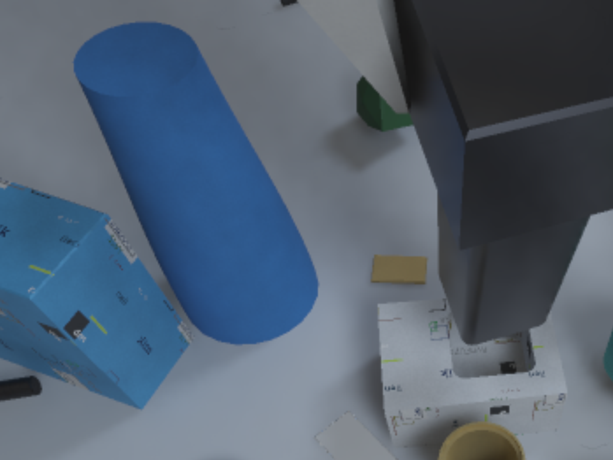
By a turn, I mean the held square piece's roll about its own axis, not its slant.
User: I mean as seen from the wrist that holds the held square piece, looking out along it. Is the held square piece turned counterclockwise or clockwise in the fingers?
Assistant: Counterclockwise
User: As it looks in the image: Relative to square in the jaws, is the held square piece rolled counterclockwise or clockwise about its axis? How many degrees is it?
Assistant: 20 degrees counterclockwise
